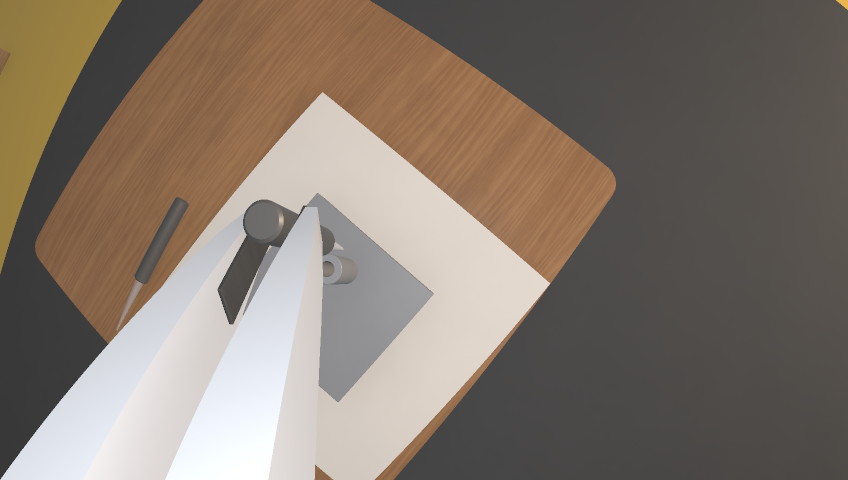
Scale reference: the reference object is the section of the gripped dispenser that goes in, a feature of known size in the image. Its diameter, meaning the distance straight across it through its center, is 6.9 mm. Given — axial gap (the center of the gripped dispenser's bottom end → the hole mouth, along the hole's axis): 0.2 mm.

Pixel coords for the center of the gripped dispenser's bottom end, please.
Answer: (342, 249)
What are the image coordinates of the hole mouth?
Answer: (326, 269)
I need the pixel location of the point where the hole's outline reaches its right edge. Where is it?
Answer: (334, 269)
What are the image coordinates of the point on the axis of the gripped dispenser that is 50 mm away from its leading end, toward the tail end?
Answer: (319, 241)
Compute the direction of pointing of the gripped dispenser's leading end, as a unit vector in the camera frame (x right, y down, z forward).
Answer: [0.02, 0.08, 1.00]
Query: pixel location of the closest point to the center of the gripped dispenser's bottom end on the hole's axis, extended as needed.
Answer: (326, 269)
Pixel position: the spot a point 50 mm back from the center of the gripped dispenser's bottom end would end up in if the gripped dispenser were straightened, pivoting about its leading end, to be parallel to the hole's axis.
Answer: (319, 241)
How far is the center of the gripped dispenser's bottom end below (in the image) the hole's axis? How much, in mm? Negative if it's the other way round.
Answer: -10
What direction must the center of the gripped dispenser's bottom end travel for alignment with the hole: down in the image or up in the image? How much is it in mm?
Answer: Down, 10 mm
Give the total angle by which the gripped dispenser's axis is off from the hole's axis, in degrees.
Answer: 0.0°
